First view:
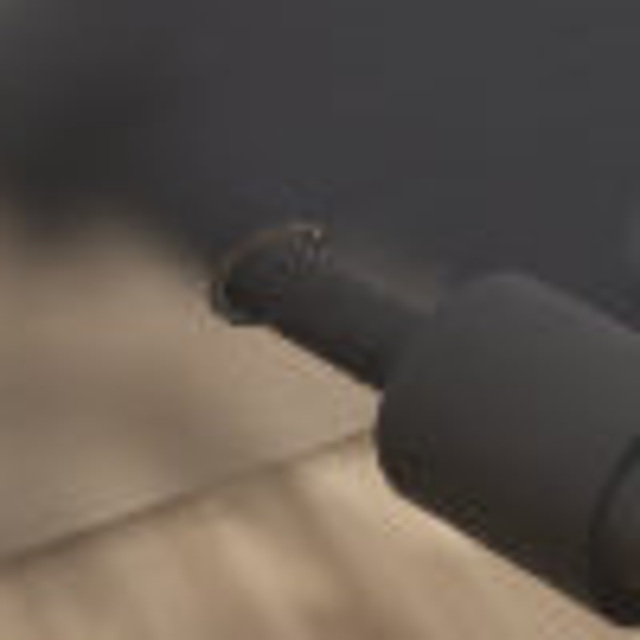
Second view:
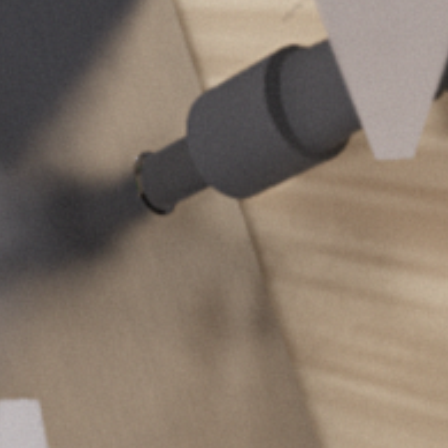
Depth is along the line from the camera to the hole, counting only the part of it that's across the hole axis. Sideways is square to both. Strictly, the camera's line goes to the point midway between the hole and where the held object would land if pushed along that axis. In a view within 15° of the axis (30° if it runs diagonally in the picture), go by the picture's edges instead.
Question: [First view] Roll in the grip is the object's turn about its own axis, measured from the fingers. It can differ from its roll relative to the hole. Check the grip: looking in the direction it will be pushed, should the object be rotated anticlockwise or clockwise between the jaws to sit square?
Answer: It should be rotated clockwise between the jaws.
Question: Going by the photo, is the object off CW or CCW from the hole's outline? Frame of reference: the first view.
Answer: It's off 8° CW.
